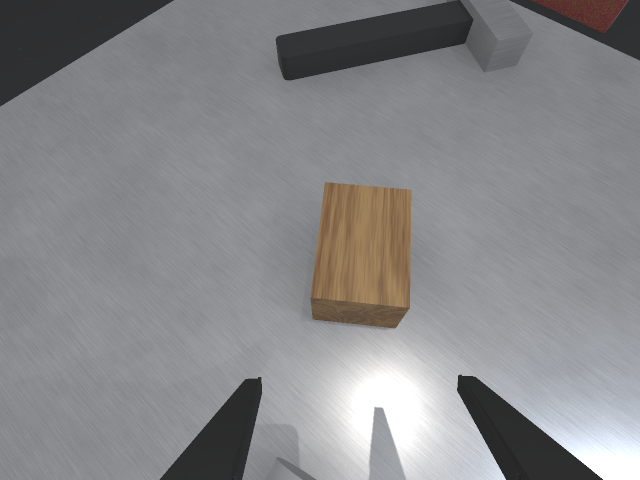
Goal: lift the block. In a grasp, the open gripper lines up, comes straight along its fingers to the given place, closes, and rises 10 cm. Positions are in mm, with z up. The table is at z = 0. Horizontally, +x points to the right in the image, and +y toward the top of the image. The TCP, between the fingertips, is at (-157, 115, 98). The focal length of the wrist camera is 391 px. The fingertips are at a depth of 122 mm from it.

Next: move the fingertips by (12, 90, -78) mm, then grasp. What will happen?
It's held firmly, and lifts cleanly.

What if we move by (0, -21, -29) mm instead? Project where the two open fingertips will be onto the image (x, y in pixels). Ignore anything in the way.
(269, 457) and (441, 455)

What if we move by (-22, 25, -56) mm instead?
(236, 341) and (366, 340)

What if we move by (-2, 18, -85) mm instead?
(284, 364) and (399, 363)
